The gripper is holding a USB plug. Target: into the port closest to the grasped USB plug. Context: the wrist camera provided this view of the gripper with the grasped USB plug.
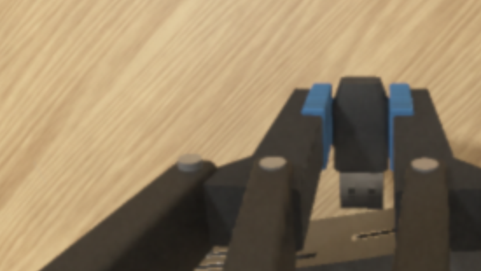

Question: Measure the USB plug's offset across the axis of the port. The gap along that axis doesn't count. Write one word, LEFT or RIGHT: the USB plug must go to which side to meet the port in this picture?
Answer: RIGHT

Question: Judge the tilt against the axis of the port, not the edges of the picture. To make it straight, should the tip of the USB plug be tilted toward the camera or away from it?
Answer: The tip should be tilted 19° toward the camera.

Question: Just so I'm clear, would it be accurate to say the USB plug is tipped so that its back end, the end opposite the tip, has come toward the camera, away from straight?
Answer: Yes

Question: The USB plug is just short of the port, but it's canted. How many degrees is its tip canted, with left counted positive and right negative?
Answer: +8°

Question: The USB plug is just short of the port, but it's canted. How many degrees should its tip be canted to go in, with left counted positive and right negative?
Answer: -8°
